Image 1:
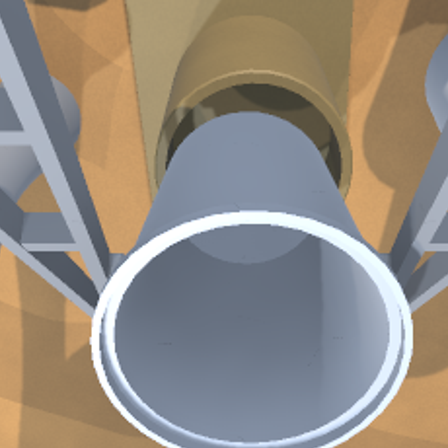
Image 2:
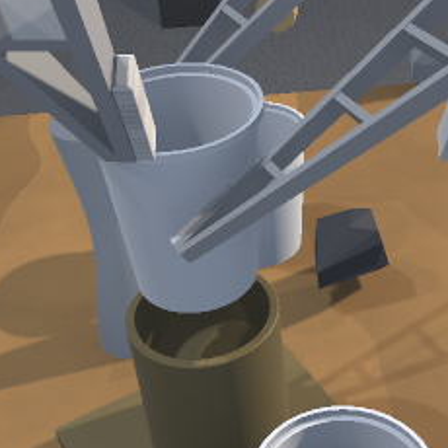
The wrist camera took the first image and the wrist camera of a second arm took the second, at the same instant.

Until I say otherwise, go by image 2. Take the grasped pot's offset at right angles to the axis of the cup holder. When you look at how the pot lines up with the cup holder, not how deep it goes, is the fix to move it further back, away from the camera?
No
